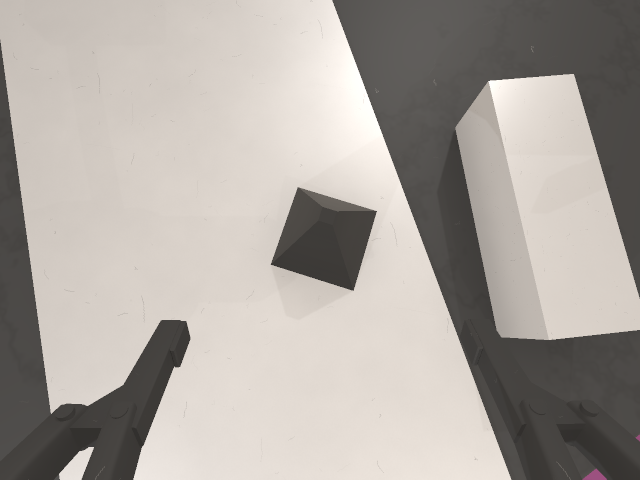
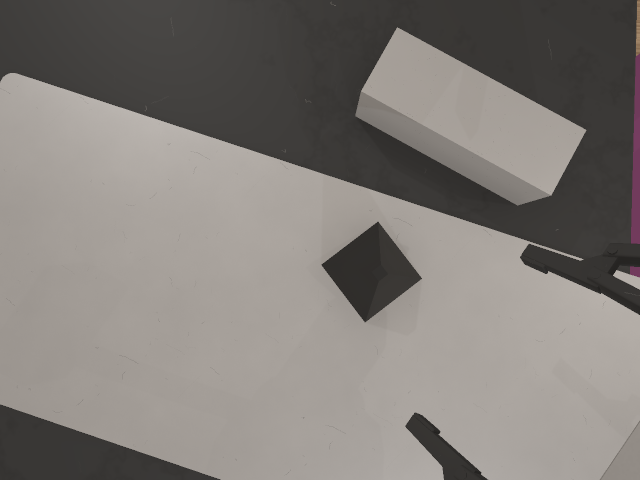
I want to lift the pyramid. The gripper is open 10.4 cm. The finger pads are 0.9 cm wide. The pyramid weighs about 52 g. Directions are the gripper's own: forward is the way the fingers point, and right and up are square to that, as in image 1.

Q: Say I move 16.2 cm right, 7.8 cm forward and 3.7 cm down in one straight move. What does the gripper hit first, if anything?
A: The steel block
